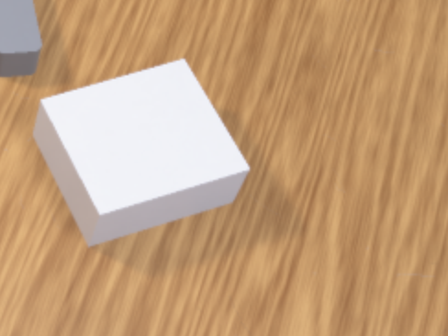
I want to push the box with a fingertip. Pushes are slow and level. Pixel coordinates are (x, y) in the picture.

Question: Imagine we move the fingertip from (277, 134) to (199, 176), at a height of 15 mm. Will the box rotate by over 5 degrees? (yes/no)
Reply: yes
